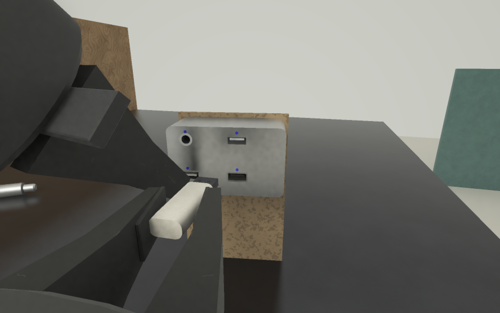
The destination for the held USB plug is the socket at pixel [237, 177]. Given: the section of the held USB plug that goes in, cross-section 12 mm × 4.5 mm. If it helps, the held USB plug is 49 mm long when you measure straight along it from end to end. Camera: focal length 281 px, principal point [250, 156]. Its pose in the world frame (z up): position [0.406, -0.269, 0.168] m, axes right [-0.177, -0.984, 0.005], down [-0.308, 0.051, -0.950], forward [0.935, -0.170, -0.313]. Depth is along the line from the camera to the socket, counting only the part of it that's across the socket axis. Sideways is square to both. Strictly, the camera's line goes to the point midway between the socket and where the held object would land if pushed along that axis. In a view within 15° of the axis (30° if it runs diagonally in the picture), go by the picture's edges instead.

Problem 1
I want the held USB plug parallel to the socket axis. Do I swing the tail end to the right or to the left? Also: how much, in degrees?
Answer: Right, 7°
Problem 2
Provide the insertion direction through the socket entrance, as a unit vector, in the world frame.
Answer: [0.97, -0.26, 0.00]
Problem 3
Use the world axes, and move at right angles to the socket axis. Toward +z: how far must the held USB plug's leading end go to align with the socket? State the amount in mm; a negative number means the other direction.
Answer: -11.4
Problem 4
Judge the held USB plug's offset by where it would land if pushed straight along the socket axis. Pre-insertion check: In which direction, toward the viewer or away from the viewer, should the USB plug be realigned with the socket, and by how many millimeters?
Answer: Away from the viewer, 5.8 mm
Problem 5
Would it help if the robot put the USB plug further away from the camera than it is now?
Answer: Yes
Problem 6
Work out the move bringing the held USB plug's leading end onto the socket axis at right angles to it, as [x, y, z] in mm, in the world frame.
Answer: [-3.0, -11.4, -11.4]
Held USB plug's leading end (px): [208, 181]
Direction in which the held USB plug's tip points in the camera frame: [0.21, -0.30, 0.93]
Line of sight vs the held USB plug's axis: 31°
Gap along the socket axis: 34.7 mm
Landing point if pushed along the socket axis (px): [219, 160]
